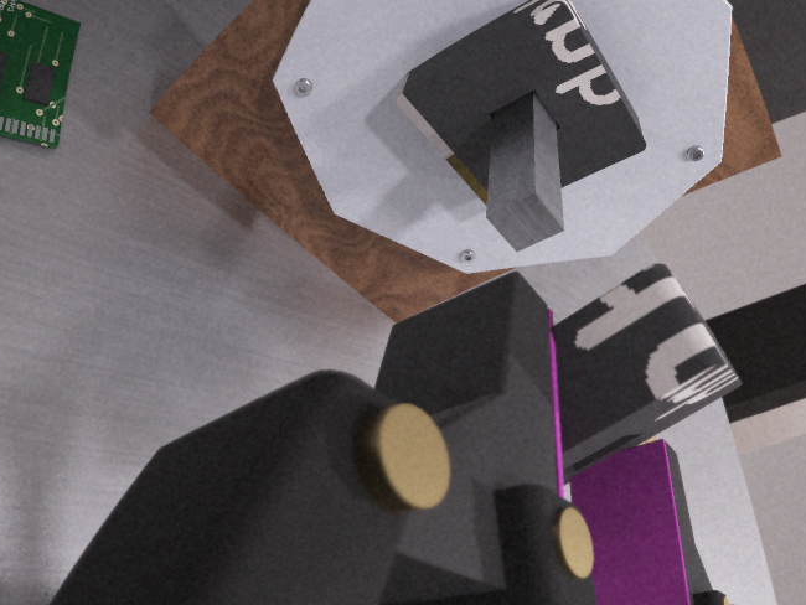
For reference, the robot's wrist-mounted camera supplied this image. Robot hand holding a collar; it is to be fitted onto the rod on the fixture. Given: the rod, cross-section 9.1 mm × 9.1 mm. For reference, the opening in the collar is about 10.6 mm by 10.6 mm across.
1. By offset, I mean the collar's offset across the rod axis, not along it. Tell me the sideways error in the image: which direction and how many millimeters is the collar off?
Right, 3.7 mm
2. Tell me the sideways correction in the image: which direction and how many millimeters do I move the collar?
Left, 3.7 mm
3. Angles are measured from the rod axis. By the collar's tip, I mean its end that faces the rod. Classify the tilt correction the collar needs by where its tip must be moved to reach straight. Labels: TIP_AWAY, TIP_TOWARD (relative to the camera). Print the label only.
TIP_AWAY
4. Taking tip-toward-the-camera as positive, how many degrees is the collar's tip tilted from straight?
18 degrees
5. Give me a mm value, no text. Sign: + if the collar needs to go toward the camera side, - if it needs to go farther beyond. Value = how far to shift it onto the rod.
-0.9
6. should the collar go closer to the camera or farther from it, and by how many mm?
farther from the camera, 0.9 mm
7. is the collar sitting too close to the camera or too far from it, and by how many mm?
too close to the camera, 0.9 mm
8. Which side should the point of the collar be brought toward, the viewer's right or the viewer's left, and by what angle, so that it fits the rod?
The viewer's right, 24°
